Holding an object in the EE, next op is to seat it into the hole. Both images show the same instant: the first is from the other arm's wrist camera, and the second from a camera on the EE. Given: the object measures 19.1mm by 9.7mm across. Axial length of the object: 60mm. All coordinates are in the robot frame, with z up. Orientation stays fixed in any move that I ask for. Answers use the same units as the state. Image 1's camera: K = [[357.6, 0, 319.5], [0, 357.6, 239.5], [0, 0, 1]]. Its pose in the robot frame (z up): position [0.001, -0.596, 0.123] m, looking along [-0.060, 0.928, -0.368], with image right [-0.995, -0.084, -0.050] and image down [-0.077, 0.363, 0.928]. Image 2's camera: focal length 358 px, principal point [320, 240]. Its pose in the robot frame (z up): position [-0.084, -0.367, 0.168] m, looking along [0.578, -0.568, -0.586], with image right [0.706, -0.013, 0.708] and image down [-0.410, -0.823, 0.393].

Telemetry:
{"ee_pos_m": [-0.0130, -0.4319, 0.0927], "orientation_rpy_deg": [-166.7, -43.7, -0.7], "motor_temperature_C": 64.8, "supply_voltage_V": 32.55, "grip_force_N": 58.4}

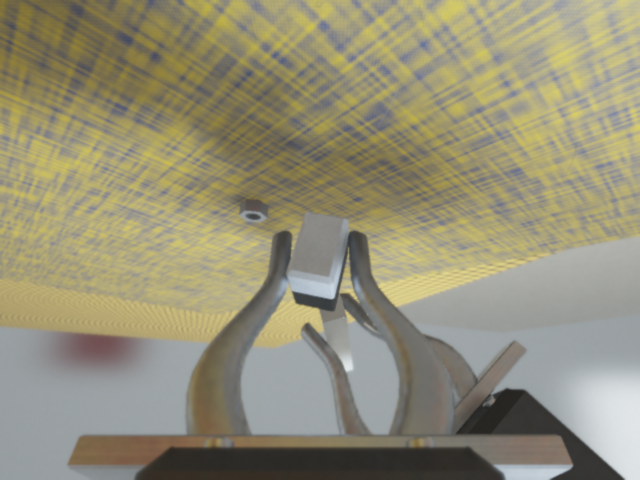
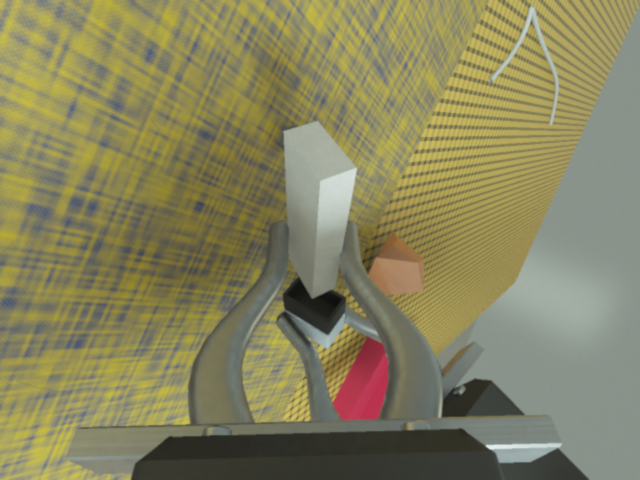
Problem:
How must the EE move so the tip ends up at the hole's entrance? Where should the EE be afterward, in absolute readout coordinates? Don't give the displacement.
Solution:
[-0.0085, -0.4498, 0.0890]
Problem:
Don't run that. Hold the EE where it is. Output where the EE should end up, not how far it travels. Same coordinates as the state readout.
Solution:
[-0.0130, -0.4319, 0.0927]
